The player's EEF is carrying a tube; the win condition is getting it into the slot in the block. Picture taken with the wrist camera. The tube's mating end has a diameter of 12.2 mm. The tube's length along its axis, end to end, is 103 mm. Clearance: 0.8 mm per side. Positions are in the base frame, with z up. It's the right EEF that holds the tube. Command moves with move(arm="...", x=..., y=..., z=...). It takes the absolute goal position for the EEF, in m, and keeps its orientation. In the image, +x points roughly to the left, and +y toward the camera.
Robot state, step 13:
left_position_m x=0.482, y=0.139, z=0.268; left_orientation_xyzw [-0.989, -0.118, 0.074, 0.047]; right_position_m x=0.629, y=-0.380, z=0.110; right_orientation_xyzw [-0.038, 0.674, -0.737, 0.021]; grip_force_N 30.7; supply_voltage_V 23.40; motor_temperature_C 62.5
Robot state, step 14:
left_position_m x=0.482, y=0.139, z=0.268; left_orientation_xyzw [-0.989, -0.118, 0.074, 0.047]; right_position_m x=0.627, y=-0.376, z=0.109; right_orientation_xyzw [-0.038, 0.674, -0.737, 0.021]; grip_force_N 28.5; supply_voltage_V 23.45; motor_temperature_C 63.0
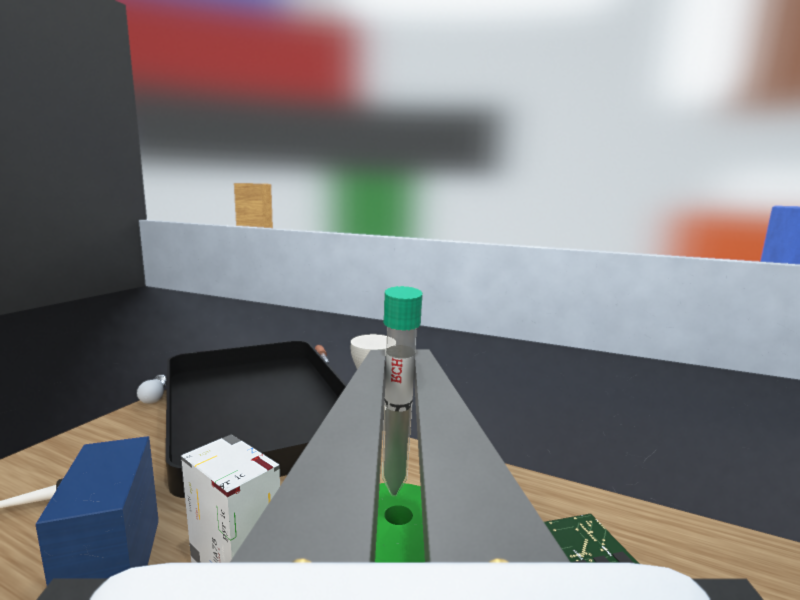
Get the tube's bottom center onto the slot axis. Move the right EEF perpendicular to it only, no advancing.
move(arm="right", x=0.624, y=-0.376, z=0.109)

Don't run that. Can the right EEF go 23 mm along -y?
move(arm="right", x=0.627, y=-0.399, z=0.109)

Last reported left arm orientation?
[-0.989, -0.118, 0.074, 0.047]
